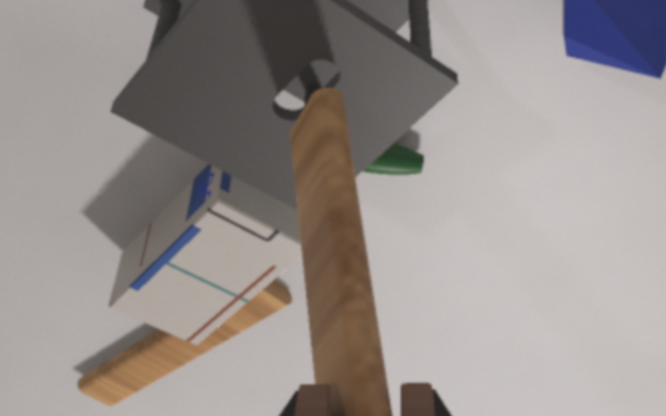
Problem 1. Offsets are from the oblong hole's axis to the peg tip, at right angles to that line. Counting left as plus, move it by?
2.6 mm
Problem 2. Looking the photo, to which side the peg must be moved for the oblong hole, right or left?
Left
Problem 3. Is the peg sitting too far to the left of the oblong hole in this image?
No
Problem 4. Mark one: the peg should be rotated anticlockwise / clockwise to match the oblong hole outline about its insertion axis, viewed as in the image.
clockwise
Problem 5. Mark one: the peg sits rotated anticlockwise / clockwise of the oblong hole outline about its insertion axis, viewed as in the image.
anticlockwise
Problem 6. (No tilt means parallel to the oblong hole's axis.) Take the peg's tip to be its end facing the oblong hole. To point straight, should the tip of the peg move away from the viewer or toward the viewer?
away
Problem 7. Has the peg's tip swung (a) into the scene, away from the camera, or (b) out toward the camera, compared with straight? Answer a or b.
b
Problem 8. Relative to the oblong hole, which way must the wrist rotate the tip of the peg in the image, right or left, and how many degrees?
Right, 7.9 degrees
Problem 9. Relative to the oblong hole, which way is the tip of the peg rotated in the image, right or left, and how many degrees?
Left, 7.9 degrees
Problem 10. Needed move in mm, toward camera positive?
3.5 mm
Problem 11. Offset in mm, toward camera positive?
-3.5 mm
